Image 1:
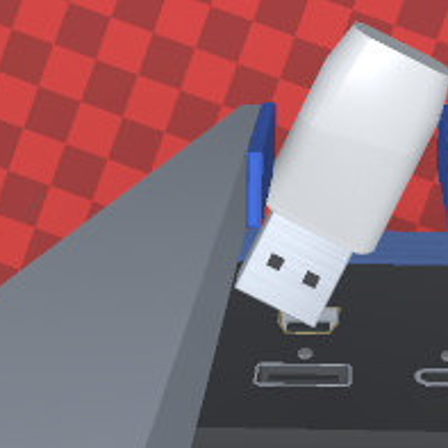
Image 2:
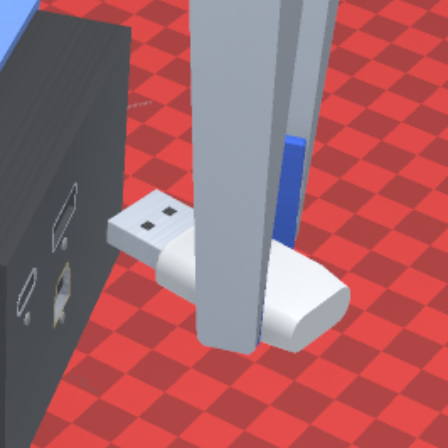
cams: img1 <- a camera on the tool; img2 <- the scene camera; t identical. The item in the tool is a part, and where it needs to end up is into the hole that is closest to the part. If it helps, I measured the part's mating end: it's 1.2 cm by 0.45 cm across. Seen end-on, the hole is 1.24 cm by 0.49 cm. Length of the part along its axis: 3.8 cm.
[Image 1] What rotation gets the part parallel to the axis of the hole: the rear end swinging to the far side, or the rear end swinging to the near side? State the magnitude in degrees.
2° to the far side
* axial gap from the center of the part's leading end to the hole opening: 10.0 mm
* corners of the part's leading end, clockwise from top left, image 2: x=106, y=219, x=156, y=187, x=155, y=210, x=105, y=242
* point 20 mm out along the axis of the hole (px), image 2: x=185, y=241
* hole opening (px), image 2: x=64, y=217

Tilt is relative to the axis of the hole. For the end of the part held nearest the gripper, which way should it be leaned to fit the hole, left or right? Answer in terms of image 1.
left
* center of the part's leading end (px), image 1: x=275, y=300
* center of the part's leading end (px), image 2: x=131, y=215
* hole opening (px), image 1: x=303, y=374
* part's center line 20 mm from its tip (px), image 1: x=342, y=169
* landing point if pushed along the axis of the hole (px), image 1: x=274, y=374
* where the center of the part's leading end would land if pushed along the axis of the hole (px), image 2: x=71, y=203
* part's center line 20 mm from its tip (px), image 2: x=227, y=268
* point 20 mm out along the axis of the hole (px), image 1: x=305, y=226
